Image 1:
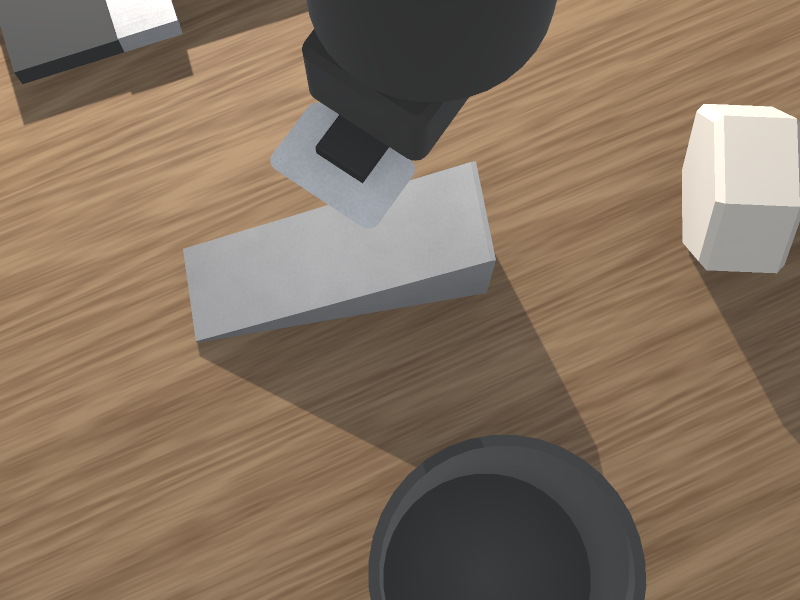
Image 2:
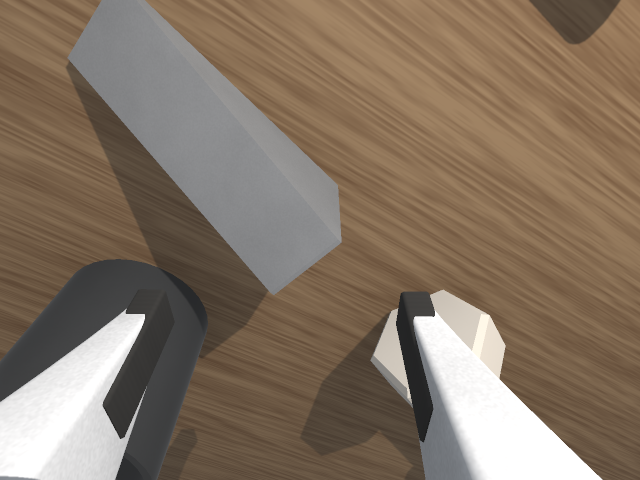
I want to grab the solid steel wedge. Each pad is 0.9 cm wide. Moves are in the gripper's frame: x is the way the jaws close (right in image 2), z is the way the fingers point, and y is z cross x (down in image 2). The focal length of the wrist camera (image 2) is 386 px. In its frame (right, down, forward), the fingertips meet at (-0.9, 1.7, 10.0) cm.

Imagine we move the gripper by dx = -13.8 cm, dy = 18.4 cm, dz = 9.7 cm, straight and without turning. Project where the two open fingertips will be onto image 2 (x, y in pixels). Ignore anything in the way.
(82, 395) and (161, 396)

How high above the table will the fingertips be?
0.2 cm

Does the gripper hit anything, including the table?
Yes.
